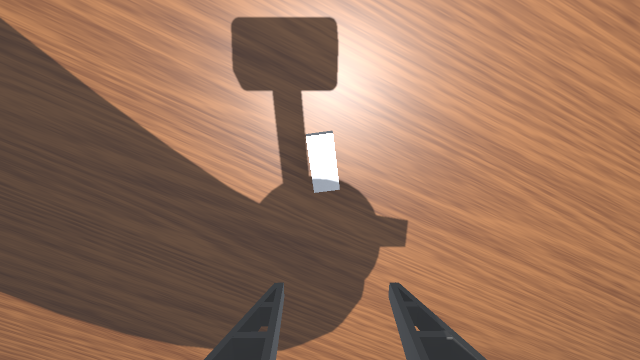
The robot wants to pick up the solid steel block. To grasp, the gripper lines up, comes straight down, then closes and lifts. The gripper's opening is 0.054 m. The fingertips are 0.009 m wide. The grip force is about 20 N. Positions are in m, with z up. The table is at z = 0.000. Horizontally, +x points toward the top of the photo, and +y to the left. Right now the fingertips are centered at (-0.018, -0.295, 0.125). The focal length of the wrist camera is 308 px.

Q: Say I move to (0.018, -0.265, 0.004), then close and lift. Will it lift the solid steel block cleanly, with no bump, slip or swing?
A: No.

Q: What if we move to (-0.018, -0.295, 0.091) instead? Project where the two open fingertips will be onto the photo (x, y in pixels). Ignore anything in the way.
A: (288, 253) and (375, 253)

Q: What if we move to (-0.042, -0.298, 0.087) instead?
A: (295, 282) and (376, 281)
